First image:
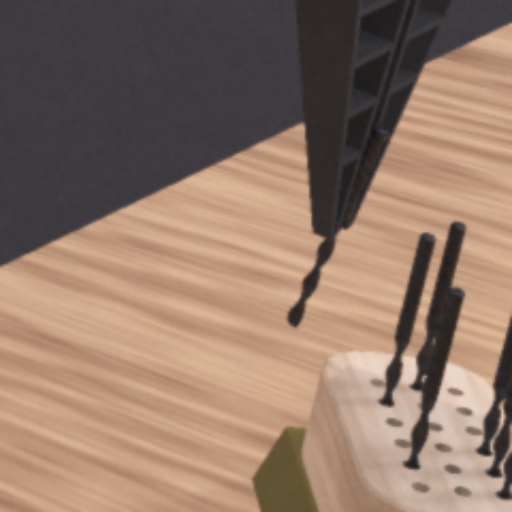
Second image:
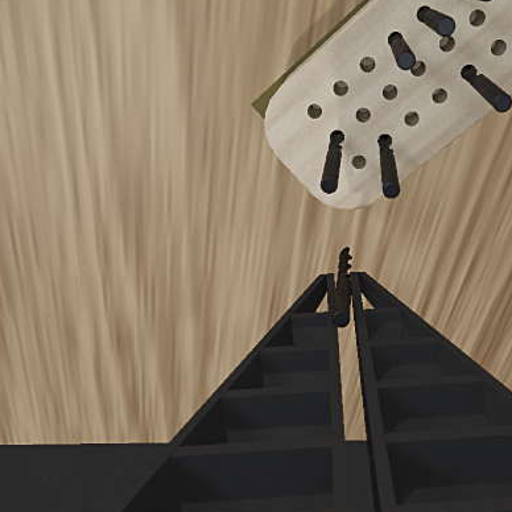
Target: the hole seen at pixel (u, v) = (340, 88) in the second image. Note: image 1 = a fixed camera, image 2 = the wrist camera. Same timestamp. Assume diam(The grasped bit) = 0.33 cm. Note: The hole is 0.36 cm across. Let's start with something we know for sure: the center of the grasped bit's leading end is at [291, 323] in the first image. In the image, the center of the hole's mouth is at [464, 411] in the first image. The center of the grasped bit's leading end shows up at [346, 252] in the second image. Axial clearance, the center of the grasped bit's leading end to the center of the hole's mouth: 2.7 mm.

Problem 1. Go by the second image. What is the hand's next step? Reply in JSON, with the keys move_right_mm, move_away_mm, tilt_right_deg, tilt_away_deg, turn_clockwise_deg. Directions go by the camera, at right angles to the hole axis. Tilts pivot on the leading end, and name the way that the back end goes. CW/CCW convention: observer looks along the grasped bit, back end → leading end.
{"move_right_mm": -5.6, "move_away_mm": -41.4, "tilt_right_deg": 1, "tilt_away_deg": 11, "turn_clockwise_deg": 0}
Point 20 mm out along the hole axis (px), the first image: [488, 321]
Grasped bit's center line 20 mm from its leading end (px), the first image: [327, 244]
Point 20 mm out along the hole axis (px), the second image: [336, 105]
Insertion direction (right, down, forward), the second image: [0.04, -0.42, 0.91]
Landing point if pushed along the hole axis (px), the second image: [346, 248]
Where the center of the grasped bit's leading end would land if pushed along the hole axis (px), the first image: [289, 334]

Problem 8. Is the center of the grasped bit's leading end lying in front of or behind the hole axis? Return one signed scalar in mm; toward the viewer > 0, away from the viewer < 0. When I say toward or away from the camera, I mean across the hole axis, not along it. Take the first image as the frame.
-15.3

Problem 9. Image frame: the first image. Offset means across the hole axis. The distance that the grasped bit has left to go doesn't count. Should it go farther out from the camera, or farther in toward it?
Farther in toward the camera, 15.3 mm.
